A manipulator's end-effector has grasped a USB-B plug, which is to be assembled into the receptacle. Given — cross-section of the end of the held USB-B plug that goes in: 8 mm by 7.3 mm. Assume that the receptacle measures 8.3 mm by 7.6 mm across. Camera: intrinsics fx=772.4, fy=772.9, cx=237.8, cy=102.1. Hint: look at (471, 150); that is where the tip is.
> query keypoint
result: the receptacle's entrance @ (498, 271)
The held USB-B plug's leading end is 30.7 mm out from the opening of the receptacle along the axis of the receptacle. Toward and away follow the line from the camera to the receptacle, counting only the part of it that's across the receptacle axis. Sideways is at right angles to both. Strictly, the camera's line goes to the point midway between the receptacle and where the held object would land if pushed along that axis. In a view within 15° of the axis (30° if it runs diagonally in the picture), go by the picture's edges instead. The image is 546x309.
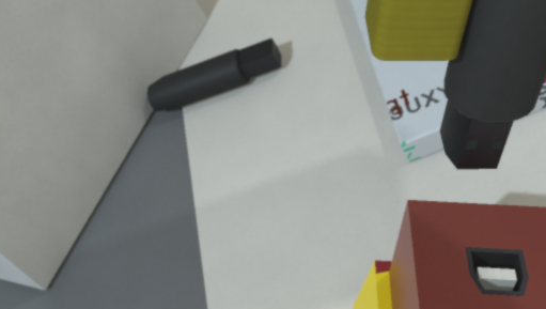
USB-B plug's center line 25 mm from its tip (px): (511, 20)
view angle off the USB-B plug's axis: 41°
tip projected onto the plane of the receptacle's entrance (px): (433, 266)
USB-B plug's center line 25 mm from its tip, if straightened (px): (515, 16)
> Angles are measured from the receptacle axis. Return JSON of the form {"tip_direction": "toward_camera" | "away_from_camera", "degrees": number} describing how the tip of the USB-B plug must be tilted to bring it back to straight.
{"tip_direction": "toward_camera", "degrees": 2}
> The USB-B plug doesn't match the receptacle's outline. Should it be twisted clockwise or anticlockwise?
clockwise
